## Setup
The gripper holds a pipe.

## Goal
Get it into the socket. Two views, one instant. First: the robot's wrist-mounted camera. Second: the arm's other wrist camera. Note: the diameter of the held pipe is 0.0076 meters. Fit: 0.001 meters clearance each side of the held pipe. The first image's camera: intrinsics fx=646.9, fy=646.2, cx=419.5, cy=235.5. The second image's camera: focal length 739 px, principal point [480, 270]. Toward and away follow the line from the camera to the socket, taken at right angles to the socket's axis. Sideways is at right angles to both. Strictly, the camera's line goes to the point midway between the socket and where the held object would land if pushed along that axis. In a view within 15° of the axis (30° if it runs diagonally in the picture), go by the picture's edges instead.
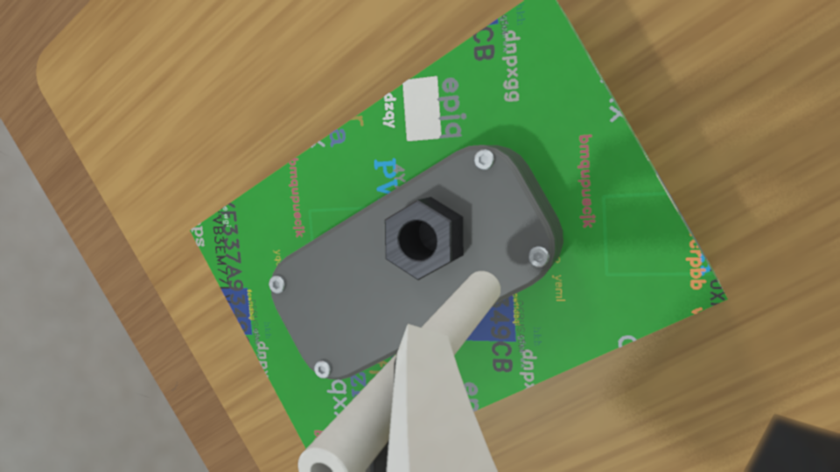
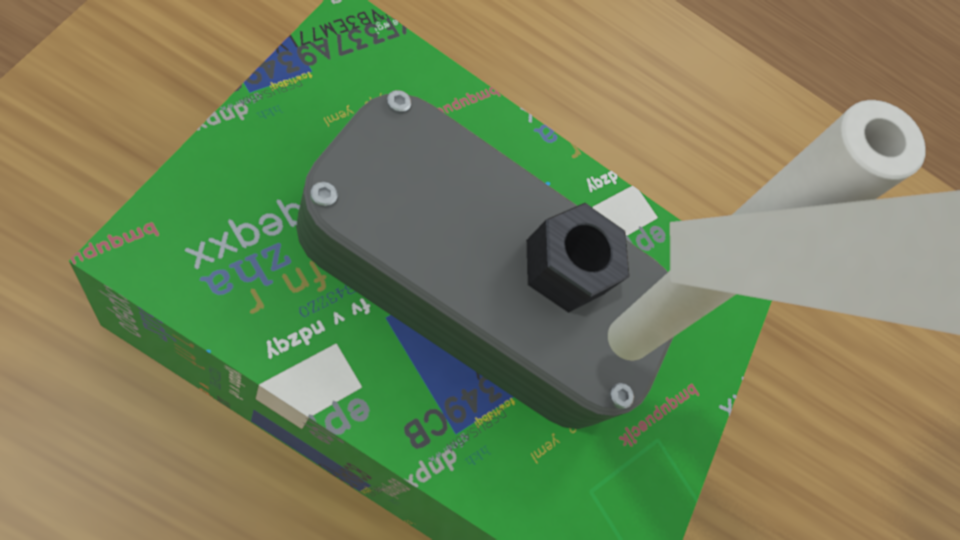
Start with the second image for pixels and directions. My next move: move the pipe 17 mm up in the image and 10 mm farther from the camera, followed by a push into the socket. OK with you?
No. Swing the pipe's back end 5° down in the image and 9° farther from the camera, pivoting on its tip. Then make that move, and push it straight in.
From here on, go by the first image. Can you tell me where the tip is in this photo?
[483, 287]
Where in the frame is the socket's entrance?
[417, 240]
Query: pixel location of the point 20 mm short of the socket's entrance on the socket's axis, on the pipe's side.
[384, 253]
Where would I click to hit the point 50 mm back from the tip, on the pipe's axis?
[379, 409]
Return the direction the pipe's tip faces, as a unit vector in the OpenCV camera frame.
[0.39, -0.29, 0.87]
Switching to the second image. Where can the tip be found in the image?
[629, 338]
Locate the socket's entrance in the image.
[588, 247]
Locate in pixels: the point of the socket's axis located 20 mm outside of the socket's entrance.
[643, 201]
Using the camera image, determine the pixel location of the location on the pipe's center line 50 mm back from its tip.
[786, 214]
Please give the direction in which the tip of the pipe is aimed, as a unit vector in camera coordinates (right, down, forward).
[-0.14, 0.34, 0.93]
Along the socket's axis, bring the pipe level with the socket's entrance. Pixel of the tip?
[605, 351]
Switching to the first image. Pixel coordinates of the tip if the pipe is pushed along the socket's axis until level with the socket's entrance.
[493, 279]
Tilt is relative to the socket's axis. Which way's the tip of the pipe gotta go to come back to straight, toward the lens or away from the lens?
Away
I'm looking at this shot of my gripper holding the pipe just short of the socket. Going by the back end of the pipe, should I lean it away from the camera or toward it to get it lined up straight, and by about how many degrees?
Toward the camera, 8°
